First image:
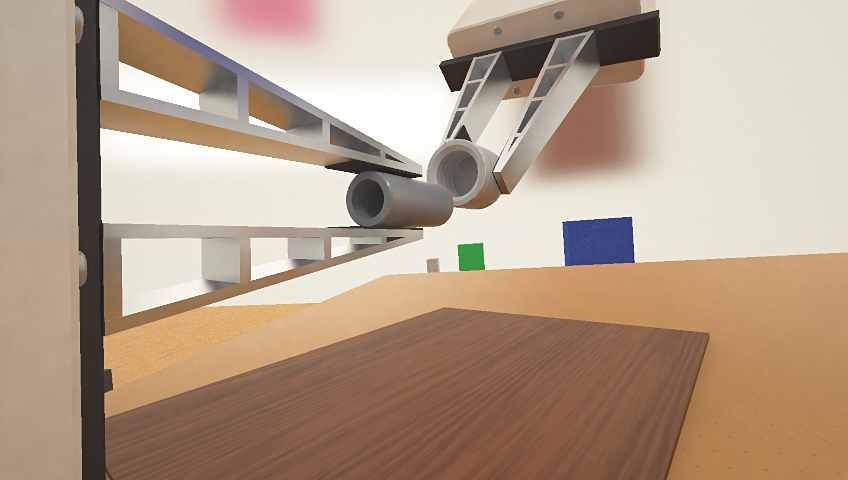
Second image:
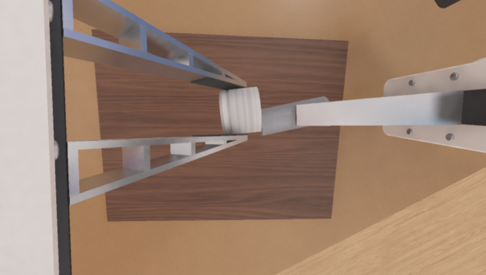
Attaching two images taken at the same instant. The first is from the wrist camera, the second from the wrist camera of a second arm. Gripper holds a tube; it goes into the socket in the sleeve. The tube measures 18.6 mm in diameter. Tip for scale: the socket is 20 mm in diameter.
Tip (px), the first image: [434, 205]
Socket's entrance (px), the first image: [454, 173]
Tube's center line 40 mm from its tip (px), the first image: [382, 200]
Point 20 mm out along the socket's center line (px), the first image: [428, 166]
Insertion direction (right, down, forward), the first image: [0.55, -0.02, 0.83]
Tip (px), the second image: [259, 122]
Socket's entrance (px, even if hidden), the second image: [258, 109]
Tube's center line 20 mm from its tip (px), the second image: [287, 117]
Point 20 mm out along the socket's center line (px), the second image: [289, 106]
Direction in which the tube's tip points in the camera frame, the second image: [-0.98, 0.20, -0.01]
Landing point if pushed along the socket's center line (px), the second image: [258, 122]
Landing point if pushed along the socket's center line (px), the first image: [435, 205]
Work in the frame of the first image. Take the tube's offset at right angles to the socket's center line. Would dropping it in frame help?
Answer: No
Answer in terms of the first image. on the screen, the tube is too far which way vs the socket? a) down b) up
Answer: a
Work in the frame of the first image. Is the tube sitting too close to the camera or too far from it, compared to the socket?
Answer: Too far
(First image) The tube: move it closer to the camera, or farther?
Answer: Closer
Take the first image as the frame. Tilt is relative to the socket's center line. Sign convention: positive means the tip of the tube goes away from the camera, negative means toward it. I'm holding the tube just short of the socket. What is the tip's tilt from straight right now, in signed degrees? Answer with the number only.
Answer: 5.8
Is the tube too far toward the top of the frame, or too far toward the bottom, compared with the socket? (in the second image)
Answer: Too far toward the bottom
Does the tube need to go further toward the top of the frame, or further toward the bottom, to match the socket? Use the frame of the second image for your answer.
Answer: Further toward the top
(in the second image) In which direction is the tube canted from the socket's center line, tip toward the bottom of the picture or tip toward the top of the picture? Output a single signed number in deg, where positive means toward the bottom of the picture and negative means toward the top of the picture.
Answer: 5.7
